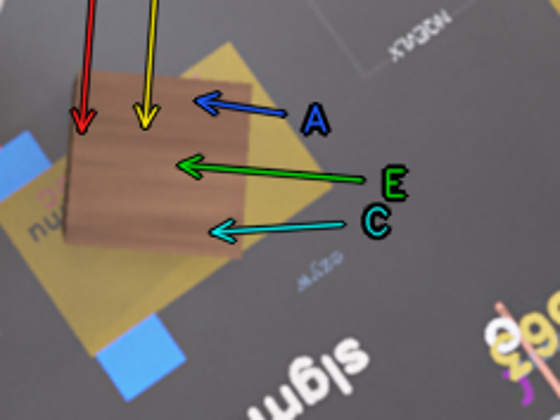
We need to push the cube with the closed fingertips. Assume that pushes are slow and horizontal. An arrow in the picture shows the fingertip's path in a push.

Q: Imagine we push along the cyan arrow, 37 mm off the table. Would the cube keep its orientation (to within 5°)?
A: No

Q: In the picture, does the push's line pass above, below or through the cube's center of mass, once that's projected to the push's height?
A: Below it

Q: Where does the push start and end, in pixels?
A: From (342, 224) to (213, 232)
